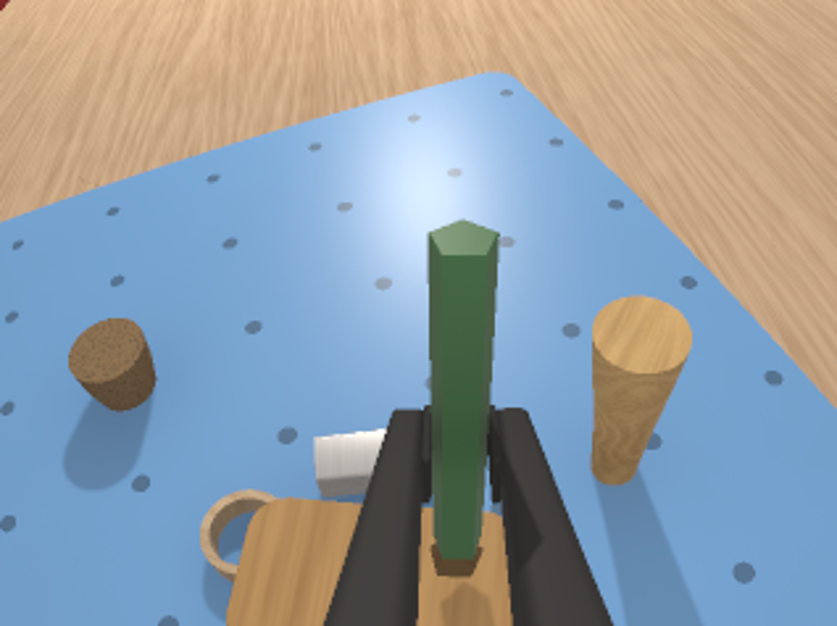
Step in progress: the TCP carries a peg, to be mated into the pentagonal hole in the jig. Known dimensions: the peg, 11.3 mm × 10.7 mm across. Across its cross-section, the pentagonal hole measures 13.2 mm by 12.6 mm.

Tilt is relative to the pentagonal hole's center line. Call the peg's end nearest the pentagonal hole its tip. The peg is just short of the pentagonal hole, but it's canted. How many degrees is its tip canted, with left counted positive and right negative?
+5°

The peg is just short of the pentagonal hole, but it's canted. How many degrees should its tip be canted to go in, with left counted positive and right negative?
-5°

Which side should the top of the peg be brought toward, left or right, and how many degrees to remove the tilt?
Left, 5°

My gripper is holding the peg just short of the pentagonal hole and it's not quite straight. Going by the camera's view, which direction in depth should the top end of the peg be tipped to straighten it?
Toward the camera

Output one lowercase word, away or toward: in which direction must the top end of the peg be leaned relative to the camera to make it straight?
toward

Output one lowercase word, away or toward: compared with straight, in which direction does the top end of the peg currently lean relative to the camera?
away

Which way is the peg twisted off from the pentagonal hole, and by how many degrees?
Counterclockwise, 5°

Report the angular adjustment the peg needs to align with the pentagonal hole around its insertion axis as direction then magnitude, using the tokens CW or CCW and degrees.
CW 5
